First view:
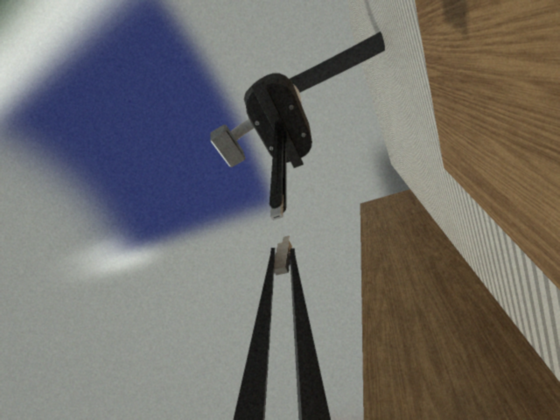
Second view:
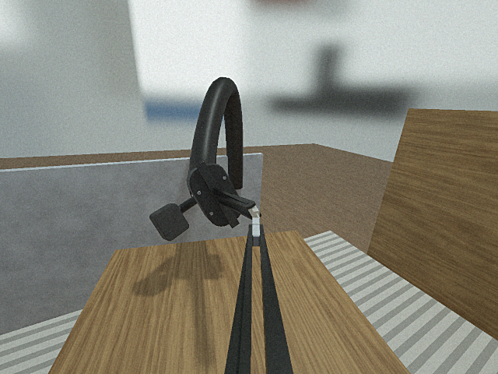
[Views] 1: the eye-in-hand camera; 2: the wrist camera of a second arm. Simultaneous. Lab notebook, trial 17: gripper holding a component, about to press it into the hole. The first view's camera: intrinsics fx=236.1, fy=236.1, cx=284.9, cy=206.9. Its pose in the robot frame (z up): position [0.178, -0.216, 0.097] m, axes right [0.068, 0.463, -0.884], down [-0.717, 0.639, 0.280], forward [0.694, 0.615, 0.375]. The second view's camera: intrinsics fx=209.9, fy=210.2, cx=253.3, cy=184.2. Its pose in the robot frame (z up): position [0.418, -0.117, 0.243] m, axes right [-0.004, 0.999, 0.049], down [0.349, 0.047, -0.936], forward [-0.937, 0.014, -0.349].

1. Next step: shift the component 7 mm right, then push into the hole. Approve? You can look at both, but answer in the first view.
No. That move goes the wrong way. Swing the component's back end 6.2 degrees right and 12.9 degrees away from the camera, pivoting on its tip. Twist it 2.3 degrees counterclockwise, as seen from its back end. Move the component 7 mm left. Then push it straight in.

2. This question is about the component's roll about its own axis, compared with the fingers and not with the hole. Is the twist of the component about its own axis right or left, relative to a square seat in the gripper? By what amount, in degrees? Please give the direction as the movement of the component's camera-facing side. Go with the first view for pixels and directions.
Can't tell exactly from this view: somewhere between 41.0 degrees left and 1.0 degrees left. I'd look again from closer, or from another side.
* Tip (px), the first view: (286, 236)
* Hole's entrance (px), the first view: (276, 216)
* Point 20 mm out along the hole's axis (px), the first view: (275, 239)
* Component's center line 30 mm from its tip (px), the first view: (280, 270)
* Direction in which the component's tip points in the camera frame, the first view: [0.11, -0.51, 0.85]
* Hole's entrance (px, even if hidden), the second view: (255, 223)
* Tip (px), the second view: (259, 220)
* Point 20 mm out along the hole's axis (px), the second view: (255, 211)
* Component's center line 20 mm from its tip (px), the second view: (253, 210)
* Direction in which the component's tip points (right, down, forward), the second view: [0.25, 0.27, -0.93]
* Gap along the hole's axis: 18 mm
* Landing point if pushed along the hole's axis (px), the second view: (260, 230)
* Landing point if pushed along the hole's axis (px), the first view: (286, 217)
